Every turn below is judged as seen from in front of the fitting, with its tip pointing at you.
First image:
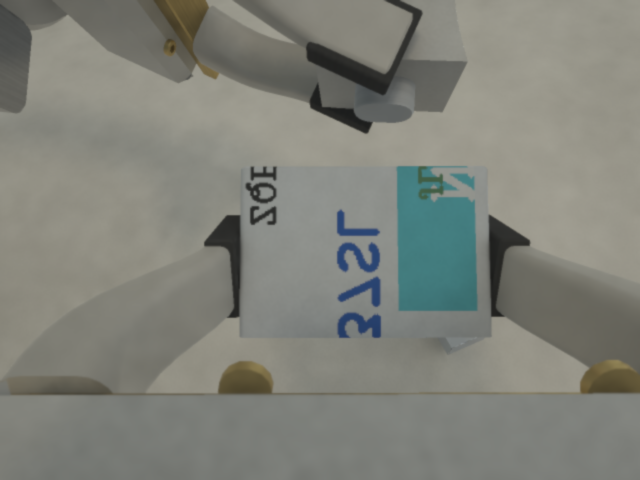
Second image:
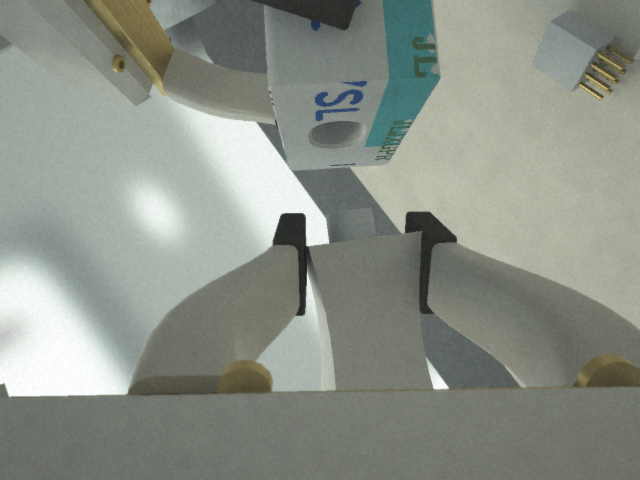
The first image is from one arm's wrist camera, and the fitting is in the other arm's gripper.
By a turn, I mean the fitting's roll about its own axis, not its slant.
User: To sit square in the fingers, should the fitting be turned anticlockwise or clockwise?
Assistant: clockwise
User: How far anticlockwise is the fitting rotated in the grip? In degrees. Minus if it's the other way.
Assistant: 6
